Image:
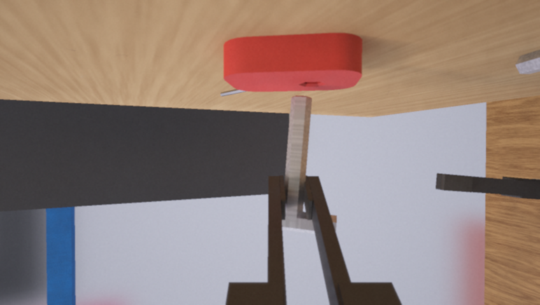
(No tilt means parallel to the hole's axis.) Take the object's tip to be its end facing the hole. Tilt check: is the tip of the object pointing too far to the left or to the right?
right

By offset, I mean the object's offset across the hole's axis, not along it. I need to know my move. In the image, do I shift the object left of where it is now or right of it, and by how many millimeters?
Right of it, 4.9 mm

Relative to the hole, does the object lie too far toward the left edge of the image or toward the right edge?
It lies too far toward the left edge.
